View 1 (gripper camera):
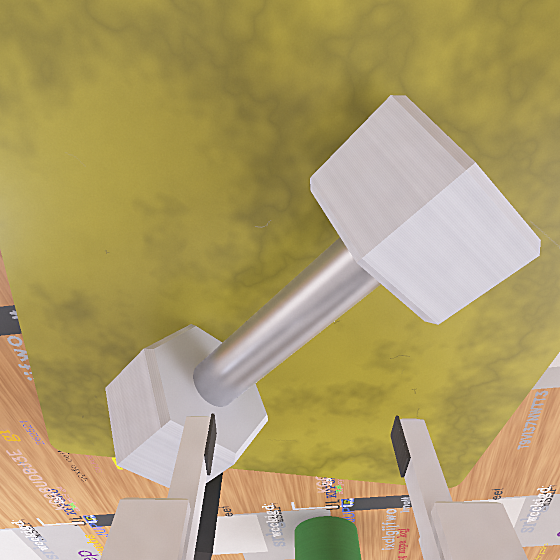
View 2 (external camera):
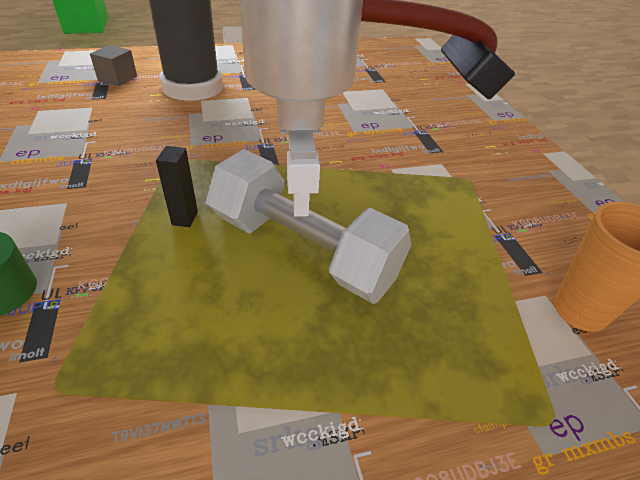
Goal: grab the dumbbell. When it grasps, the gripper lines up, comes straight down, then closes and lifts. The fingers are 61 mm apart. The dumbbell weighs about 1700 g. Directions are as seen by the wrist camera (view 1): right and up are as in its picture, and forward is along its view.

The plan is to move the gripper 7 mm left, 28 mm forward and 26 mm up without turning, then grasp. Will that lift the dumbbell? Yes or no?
No

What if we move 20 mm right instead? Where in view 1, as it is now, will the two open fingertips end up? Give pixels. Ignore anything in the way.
(273, 423) and (450, 425)

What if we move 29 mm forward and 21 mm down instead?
(226, 449) and (373, 451)

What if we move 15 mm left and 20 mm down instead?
(173, 481) and (350, 483)

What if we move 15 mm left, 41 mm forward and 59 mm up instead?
(196, 258) and (332, 261)

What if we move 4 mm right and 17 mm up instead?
(227, 374) and (403, 377)

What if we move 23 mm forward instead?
(224, 402) and (376, 404)

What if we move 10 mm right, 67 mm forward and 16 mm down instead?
(257, 407) and (376, 408)
